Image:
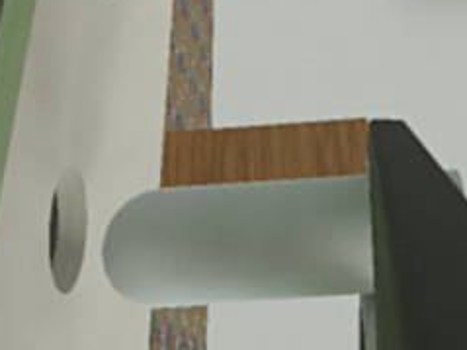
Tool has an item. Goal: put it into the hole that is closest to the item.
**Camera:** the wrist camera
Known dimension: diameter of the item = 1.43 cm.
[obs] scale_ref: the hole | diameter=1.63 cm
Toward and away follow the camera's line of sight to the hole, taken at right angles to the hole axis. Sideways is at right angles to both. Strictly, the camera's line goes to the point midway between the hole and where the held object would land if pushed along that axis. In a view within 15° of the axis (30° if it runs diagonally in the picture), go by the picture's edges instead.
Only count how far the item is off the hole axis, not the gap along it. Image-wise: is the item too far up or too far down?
Too far down
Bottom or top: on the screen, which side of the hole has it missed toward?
bottom
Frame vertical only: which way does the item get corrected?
Toward the top
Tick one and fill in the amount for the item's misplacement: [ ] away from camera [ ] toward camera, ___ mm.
Toward camera, 2.5 mm
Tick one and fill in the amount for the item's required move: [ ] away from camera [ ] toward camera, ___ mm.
Away from camera, 2.5 mm
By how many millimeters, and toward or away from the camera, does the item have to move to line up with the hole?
2.5 mm away from the camera.
